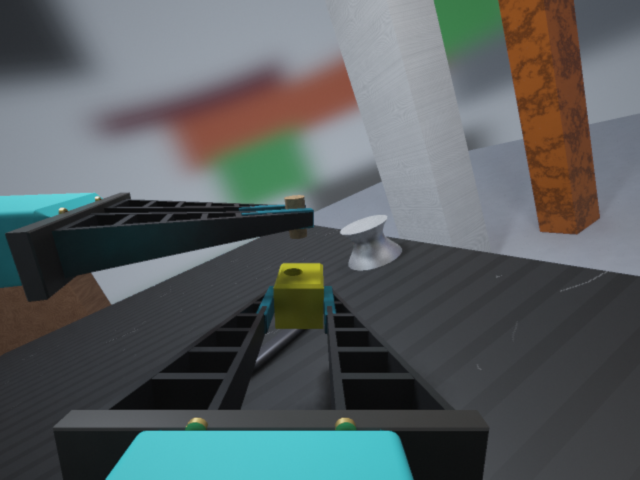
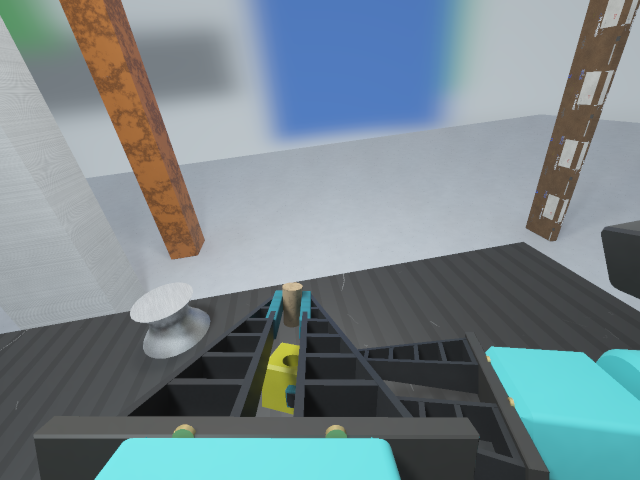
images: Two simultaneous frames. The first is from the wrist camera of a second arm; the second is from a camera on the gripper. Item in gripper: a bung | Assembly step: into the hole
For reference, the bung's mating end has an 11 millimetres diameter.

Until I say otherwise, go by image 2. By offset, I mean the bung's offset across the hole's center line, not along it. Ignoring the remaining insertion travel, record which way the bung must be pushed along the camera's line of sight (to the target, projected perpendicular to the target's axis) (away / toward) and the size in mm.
Toward, 3.9 mm
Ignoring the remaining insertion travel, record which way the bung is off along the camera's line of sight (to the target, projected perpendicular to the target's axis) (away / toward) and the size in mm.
Away, 3.9 mm
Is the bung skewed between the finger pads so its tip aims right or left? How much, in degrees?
0 degrees
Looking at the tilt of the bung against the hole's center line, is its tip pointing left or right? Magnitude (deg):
0 degrees
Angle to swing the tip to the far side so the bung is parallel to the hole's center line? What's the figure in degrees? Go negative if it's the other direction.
-5
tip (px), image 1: (298, 236)
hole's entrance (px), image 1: (293, 271)
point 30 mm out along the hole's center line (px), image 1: (292, 224)
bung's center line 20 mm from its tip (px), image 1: (295, 203)
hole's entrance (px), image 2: (292, 360)
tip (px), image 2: (292, 322)
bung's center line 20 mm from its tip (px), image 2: (292, 292)
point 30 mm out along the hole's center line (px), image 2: (292, 313)
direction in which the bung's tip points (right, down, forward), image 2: [-0.02, 0.97, 0.24]
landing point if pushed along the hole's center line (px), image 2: (292, 356)
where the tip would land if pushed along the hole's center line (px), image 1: (299, 270)
